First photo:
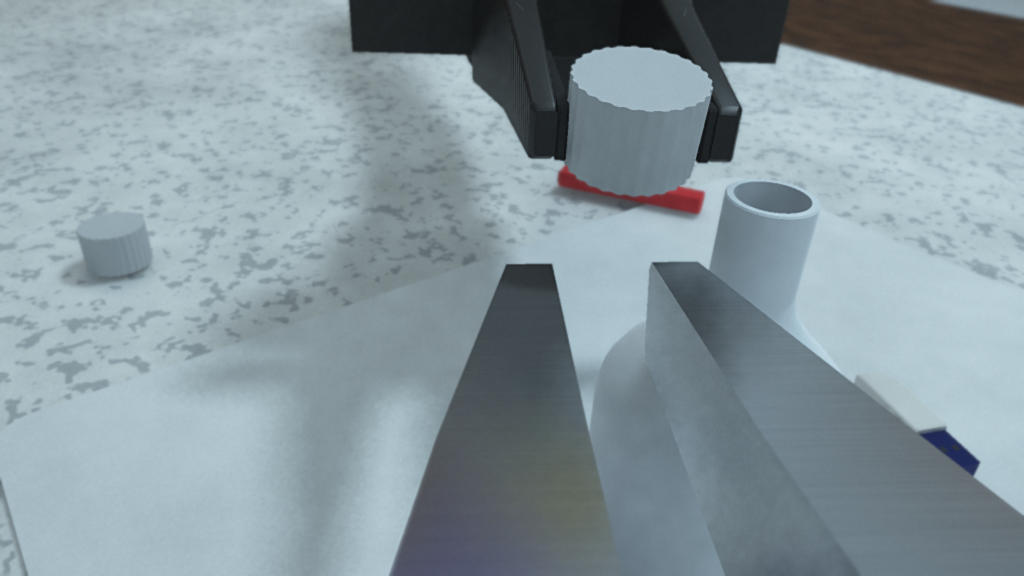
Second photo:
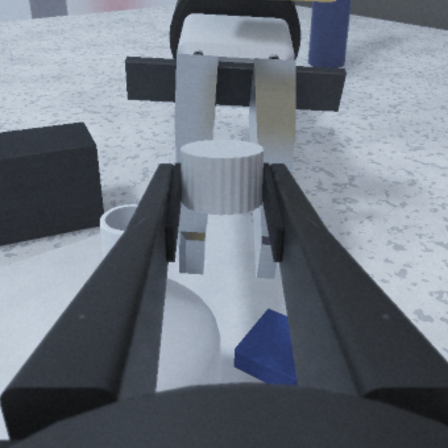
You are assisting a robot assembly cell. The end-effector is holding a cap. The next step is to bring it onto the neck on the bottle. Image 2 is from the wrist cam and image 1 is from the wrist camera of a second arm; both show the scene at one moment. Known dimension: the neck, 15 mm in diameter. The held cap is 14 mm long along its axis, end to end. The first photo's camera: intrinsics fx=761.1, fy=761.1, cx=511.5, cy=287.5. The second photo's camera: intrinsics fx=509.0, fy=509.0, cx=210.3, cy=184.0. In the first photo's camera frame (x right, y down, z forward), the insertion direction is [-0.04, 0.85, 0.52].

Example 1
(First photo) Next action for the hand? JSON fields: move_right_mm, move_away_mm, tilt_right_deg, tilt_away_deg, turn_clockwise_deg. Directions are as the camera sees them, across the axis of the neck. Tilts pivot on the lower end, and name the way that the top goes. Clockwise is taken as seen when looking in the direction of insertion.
{"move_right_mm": 23.3, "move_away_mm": 6.8, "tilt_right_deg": -3, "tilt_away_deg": 10, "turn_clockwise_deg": 0}
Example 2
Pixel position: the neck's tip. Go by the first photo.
[772, 196]
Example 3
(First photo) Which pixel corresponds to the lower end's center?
[627, 158]
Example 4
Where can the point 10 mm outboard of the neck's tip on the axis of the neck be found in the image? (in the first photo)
[786, 137]
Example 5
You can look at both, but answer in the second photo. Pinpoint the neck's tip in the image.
[128, 217]
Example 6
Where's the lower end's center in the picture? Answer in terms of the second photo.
[221, 201]
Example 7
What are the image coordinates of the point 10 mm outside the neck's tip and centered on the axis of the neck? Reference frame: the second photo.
[126, 183]
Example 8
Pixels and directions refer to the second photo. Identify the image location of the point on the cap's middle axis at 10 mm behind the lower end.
[222, 163]
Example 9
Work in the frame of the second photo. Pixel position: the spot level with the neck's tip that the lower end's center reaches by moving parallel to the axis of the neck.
[221, 220]
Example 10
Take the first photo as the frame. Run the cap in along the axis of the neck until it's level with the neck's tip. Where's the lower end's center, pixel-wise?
[622, 191]
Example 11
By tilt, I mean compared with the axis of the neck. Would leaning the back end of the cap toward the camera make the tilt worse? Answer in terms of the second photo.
No
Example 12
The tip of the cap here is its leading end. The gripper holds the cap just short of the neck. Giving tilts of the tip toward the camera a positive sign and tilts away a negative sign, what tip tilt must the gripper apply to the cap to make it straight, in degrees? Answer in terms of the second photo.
-10°
